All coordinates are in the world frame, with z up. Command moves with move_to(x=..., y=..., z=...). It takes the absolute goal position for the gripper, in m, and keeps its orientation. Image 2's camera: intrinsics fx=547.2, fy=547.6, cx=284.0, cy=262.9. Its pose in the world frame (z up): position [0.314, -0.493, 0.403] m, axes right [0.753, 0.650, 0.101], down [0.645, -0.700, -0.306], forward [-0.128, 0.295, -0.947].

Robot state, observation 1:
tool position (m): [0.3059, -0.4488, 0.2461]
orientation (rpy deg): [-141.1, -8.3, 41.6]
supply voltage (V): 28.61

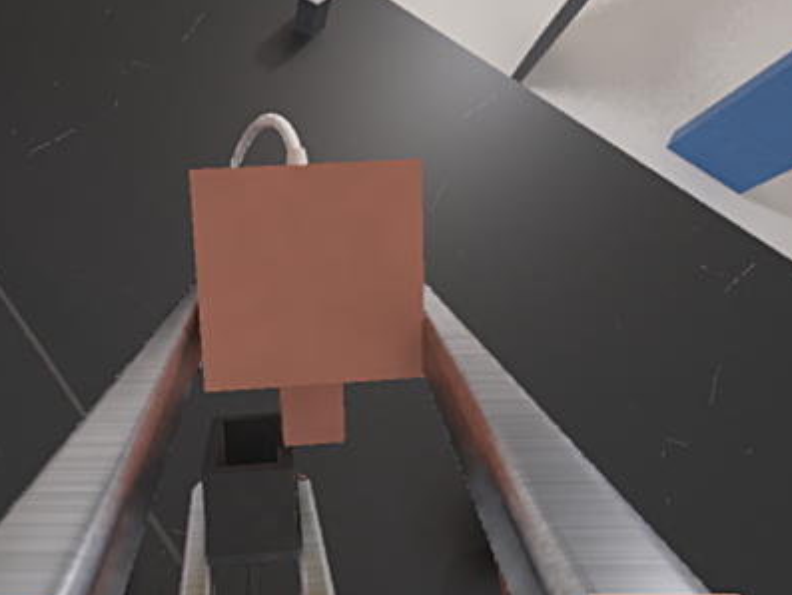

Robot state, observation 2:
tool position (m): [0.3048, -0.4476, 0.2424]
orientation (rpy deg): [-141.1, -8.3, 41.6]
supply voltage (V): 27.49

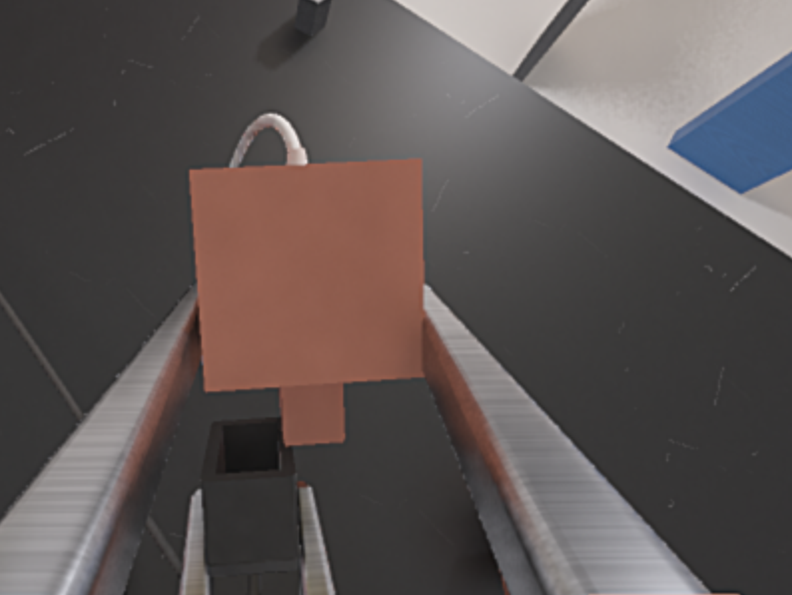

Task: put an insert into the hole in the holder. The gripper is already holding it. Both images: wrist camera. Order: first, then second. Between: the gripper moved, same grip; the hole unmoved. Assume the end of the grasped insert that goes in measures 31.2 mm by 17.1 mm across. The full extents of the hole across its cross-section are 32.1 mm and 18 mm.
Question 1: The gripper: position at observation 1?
[0.3059, -0.4488, 0.2461]

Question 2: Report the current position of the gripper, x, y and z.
[0.3048, -0.4476, 0.2424]
